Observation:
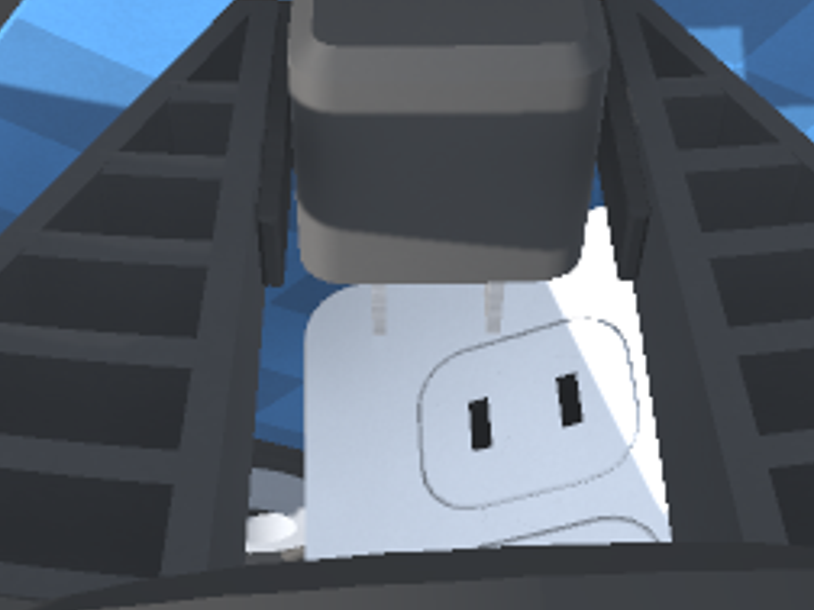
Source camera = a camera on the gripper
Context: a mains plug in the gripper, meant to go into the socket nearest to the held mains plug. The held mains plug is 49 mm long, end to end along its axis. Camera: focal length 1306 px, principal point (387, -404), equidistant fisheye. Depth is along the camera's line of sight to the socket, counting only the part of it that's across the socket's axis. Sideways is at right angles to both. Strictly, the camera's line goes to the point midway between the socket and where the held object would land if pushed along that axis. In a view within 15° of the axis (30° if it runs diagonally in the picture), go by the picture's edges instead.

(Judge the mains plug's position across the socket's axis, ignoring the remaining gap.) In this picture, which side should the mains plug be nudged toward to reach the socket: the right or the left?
It should be nudged toward the left.
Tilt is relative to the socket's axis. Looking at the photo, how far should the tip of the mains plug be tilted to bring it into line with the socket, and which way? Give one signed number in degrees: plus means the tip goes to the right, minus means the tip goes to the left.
28°
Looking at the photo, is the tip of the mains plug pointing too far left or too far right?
It's pointing too far left.
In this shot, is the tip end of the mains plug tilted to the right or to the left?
It's tilted to the left.
